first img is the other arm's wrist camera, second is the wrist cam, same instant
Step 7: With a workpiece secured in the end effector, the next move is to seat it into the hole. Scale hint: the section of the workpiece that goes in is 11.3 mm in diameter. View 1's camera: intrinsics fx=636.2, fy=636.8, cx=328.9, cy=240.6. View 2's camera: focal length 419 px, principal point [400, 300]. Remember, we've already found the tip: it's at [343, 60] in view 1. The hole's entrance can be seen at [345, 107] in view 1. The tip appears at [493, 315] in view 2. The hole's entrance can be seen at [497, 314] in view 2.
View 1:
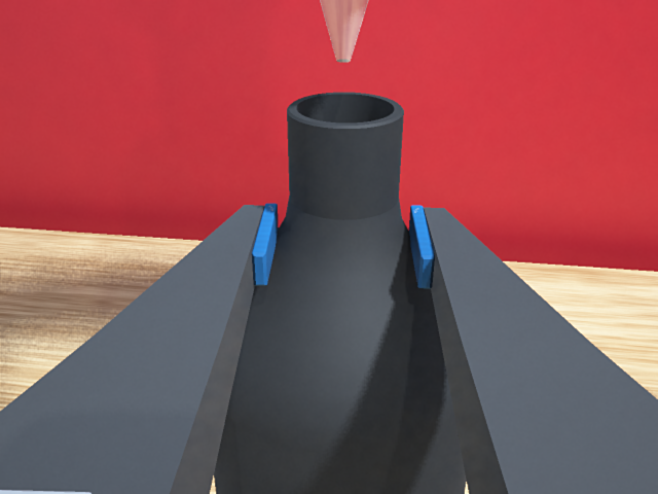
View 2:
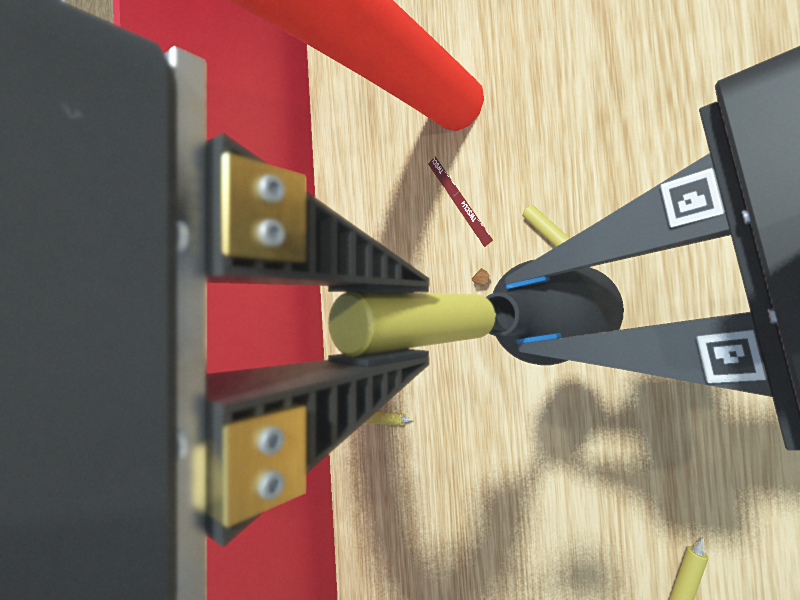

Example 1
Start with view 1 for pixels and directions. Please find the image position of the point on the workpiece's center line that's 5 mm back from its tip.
[343, 29]

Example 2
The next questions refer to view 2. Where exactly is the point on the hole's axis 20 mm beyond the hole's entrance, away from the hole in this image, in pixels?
[476, 315]

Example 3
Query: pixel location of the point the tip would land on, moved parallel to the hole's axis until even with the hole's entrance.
[502, 314]

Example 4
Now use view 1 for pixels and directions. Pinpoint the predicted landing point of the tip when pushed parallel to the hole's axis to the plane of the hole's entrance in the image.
[342, 111]

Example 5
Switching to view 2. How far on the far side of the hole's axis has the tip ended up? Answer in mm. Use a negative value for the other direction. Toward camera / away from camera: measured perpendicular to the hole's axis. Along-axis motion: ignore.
-2.4
